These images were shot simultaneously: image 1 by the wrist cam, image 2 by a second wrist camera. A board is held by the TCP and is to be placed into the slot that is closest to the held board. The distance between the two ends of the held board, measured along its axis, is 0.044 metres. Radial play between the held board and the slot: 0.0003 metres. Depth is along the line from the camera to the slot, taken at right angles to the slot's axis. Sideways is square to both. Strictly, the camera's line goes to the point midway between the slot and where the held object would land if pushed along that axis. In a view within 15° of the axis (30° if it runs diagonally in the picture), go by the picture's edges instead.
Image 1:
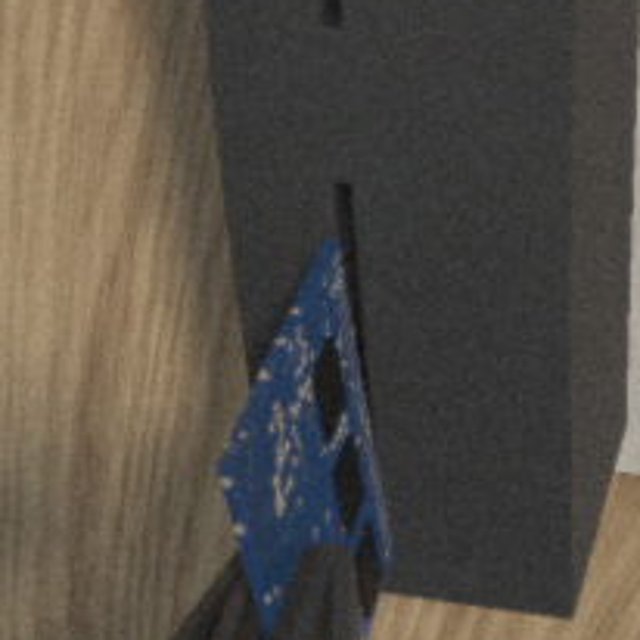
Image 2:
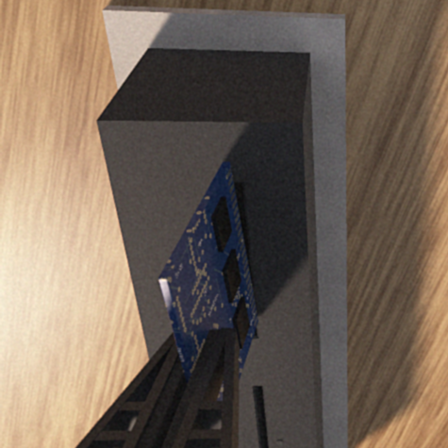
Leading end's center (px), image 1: [360, 403]
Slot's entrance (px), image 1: [355, 359]
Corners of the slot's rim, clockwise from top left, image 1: [331, 184], [348, 186], [379, 509], [364, 507]
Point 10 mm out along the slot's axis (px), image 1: [328, 404]
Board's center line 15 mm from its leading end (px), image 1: [334, 477]
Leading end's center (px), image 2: [242, 246]
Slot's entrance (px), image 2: [245, 266]
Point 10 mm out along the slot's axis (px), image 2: [240, 291]
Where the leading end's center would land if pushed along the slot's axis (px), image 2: [242, 245]
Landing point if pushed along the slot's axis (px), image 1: [361, 401]
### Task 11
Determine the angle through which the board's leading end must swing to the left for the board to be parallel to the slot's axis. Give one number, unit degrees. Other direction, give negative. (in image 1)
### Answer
-6
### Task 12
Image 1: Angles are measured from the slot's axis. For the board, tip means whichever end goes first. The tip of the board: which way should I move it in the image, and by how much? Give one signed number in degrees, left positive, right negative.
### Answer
-6°
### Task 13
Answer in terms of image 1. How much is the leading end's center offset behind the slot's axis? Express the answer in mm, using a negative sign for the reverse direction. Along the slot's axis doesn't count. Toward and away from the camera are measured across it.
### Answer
5.4
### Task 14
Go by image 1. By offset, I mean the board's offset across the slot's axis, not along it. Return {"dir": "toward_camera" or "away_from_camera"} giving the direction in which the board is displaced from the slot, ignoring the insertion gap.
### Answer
{"dir": "away_from_camera"}
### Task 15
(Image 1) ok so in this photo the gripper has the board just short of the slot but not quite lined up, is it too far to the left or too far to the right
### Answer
too far to the right
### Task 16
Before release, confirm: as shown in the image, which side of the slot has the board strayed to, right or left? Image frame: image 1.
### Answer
Right
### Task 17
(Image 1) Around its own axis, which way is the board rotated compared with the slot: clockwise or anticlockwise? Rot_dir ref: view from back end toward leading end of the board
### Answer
Anticlockwise
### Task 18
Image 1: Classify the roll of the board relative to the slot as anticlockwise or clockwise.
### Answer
Anticlockwise
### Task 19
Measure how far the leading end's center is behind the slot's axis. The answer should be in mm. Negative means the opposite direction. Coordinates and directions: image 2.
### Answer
-6.2
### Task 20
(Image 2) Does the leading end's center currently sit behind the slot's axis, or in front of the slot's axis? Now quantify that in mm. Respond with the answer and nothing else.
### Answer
In front, 6.2 mm
